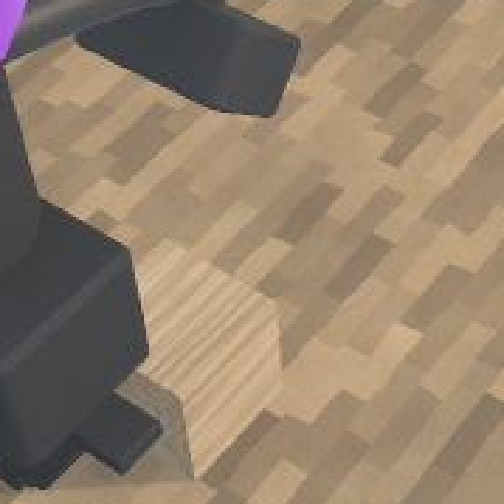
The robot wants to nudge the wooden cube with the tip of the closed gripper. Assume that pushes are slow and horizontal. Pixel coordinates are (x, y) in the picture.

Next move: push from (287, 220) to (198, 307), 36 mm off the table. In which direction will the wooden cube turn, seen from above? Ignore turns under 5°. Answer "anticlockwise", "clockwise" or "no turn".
no turn
